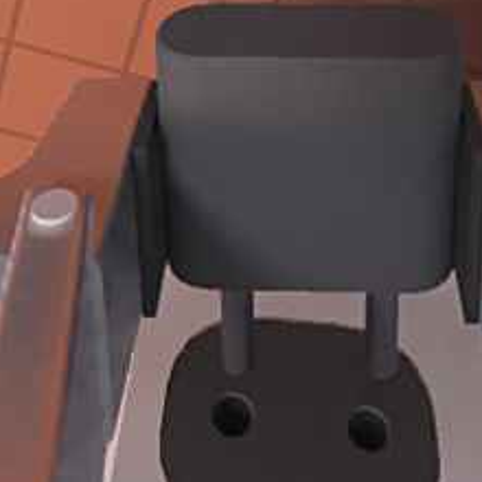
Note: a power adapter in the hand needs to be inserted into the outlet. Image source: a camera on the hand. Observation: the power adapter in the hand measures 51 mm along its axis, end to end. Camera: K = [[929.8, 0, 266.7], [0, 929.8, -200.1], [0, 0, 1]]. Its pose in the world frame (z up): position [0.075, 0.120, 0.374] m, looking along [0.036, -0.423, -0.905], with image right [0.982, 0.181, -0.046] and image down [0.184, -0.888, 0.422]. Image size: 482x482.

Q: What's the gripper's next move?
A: Tilt the power adapter's rear end 8° to the right and 8° toward the viewer, pivoting on its tip. Then guide it straight in.

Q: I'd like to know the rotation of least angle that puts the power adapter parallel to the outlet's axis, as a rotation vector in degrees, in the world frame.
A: [9, 1, -6]

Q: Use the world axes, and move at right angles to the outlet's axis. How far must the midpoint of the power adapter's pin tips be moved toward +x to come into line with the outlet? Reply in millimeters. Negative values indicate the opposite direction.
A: 0.0

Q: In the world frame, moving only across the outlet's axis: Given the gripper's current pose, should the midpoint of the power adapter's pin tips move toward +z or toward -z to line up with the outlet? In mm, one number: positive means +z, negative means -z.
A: 0.0

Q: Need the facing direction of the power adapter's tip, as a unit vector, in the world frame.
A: [0.20, -0.97, 0.16]

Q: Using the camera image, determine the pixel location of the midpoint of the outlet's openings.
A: [300, 421]

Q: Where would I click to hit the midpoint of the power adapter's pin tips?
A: [309, 366]

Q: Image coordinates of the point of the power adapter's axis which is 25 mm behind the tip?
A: [309, 209]

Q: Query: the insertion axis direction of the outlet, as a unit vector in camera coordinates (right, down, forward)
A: [-0.09, 0.90, 0.42]

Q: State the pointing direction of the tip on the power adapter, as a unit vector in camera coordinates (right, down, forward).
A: [0.02, 0.96, 0.27]

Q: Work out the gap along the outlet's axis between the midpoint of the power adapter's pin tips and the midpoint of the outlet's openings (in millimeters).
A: 12.1

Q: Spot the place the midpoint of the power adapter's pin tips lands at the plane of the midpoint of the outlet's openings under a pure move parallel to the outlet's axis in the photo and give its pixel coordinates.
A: [300, 421]

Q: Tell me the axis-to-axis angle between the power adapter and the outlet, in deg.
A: 11
